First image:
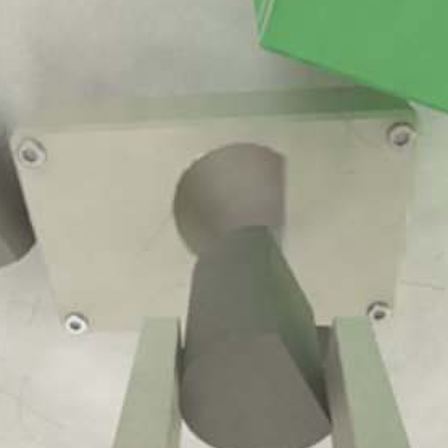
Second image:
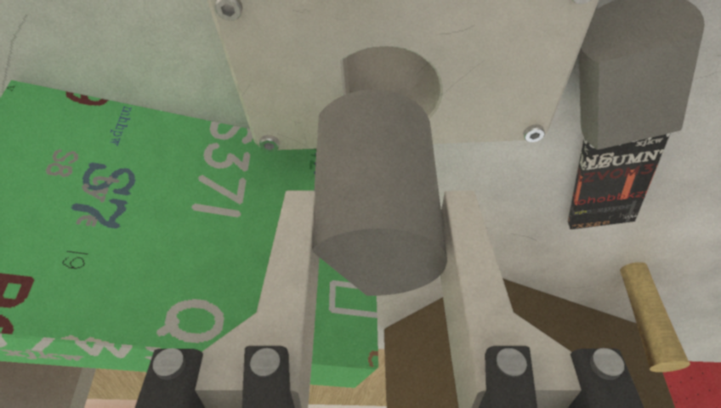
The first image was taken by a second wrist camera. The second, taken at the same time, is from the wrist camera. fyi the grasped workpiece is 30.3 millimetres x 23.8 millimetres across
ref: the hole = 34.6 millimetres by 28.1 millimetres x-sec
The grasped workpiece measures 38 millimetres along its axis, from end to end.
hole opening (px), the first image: (241, 212)
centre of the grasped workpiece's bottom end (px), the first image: (257, 285)
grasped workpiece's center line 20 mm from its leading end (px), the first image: (259, 338)
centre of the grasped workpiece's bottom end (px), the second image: (372, 134)
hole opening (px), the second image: (382, 96)
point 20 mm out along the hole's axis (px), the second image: (384, 147)
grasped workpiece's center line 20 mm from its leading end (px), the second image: (374, 196)
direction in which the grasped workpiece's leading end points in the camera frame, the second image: [-0.01, -0.82, 0.57]
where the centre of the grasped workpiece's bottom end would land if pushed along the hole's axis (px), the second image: (370, 77)
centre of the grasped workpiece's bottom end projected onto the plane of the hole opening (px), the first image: (255, 239)

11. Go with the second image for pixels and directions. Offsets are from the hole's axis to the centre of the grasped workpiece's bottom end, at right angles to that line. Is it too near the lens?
Yes

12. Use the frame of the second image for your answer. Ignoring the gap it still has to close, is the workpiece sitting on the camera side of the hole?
Yes

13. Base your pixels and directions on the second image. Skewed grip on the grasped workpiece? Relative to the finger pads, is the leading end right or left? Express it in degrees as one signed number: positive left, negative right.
0

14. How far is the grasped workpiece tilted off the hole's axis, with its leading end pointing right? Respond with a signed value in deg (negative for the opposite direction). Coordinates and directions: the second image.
0

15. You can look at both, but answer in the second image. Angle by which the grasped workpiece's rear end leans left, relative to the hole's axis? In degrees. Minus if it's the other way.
0

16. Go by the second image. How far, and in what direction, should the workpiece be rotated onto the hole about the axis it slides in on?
25 degrees clockwise

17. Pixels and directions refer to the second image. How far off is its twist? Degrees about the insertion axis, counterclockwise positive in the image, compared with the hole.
+25
